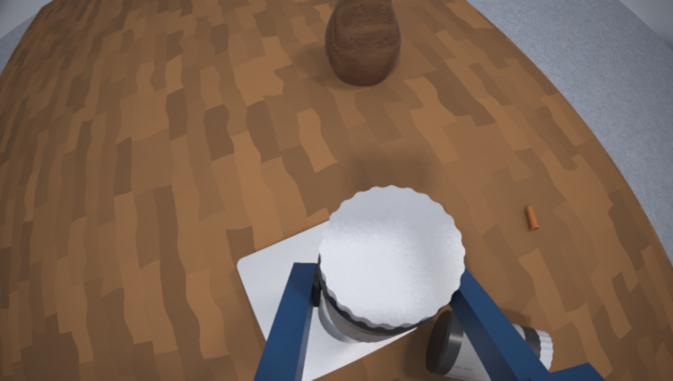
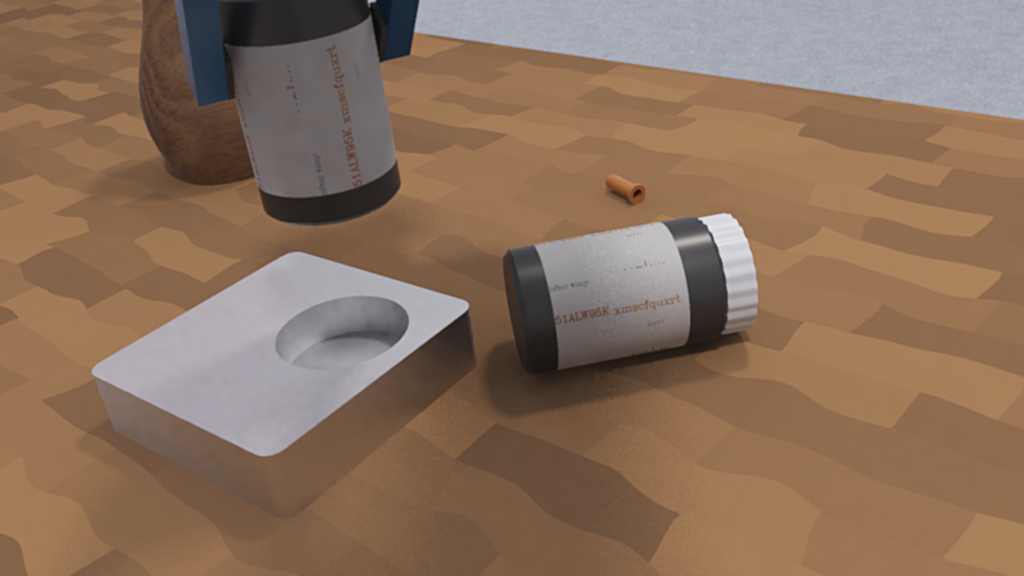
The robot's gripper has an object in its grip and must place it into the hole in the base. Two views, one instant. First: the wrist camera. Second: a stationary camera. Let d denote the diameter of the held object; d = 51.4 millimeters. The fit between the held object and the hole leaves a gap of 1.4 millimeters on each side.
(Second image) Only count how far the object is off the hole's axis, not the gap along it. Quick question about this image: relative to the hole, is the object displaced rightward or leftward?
It's displaced rightward.

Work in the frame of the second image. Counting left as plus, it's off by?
-8.0 mm

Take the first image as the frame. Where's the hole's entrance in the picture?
[353, 308]

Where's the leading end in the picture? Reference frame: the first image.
[369, 299]

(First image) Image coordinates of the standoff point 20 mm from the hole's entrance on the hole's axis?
[354, 304]

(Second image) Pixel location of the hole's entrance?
[342, 330]

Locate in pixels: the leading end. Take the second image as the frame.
[333, 197]

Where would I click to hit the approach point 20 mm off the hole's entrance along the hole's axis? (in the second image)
[332, 287]

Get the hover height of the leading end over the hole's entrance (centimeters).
5.79

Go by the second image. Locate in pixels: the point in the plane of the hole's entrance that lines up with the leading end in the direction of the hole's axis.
[362, 327]

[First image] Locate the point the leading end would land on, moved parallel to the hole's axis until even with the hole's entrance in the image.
[363, 312]

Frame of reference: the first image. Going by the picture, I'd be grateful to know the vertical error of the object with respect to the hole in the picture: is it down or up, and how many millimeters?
Down, 3.4 mm

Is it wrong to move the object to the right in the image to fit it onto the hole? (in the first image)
Yes

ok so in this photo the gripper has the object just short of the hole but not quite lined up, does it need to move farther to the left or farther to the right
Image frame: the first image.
farther to the left
